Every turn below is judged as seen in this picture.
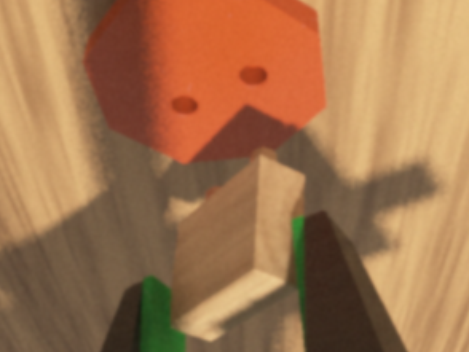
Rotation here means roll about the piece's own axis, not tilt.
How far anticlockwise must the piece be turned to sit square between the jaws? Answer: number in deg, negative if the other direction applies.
-25
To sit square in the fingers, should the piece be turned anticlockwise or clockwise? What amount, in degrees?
clockwise, 25 deg
